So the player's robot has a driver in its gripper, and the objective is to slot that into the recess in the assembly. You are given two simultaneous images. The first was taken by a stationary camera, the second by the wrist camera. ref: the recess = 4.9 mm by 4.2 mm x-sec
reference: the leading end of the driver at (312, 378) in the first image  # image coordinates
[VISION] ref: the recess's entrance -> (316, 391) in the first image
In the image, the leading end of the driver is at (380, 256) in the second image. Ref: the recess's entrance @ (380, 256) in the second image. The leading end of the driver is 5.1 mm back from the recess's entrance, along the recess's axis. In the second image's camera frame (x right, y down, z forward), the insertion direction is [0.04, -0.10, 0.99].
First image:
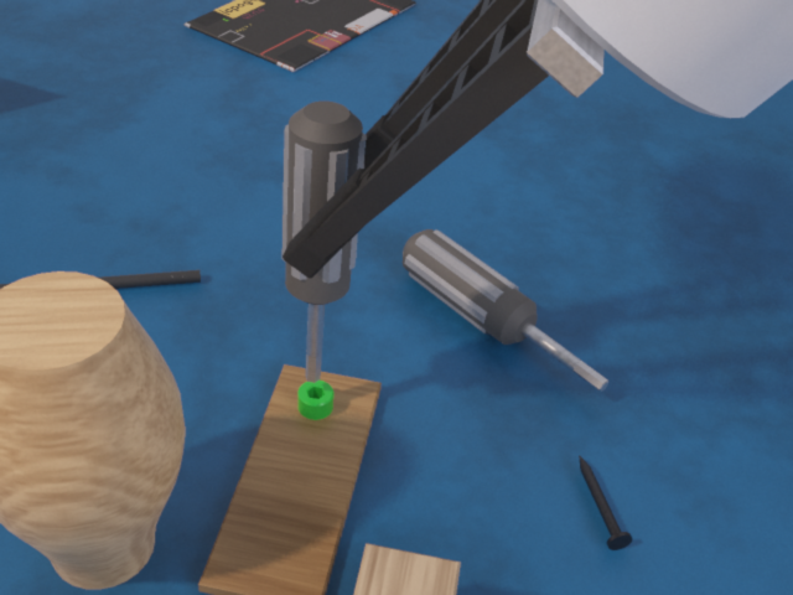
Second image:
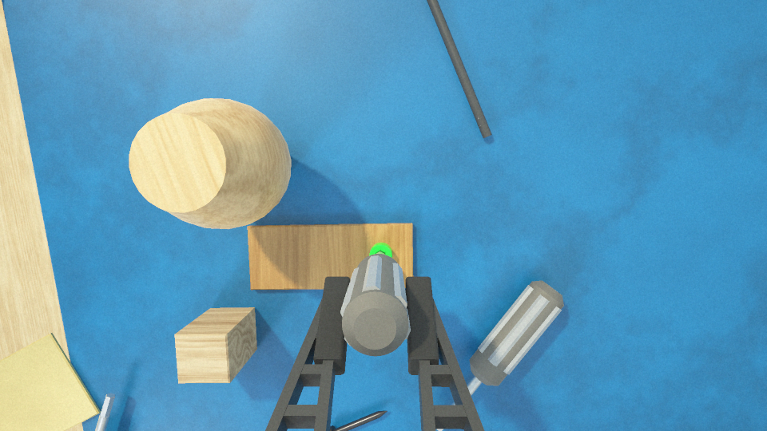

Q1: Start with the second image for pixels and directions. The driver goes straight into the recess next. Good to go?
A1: Not yet. Move the driver 1.0 mm down in the image. Then guide it straight in.
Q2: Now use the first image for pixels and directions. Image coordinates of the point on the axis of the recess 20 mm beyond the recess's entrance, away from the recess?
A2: (317, 339)
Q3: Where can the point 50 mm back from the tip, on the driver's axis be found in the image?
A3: (320, 229)
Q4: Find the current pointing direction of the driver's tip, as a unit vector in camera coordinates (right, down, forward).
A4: [-0.09, 0.76, 0.64]
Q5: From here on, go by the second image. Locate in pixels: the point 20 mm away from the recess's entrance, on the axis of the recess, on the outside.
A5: (378, 266)
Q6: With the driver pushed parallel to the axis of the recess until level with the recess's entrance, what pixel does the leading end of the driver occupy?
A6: (380, 253)
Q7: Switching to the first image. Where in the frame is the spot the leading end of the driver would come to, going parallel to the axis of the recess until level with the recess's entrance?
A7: (312, 391)
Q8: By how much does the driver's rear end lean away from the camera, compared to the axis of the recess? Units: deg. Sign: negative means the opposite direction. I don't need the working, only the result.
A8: 1
